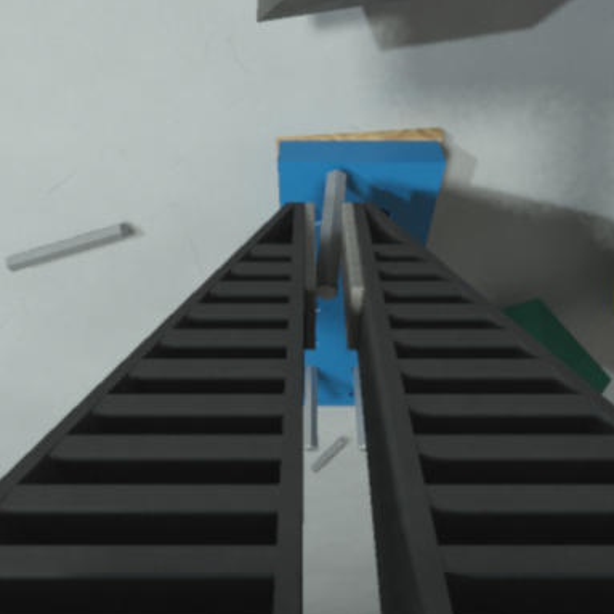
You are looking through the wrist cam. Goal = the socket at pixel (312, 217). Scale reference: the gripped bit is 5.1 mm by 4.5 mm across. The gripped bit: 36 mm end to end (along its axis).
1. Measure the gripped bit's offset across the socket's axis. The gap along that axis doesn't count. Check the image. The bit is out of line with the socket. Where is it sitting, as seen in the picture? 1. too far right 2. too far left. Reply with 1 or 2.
1

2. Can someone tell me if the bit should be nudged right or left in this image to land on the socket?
It should be nudged left.

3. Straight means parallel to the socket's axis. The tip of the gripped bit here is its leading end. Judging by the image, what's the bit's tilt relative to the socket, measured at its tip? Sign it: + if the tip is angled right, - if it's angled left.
5.4°

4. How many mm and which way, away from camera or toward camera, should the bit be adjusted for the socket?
15 mm away from the camera.
